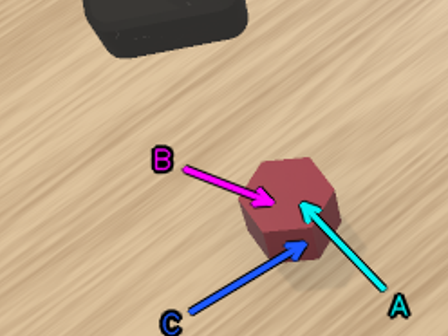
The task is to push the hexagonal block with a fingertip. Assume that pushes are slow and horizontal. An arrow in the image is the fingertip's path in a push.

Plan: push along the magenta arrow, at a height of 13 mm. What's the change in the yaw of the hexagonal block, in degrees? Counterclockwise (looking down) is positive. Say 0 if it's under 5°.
0
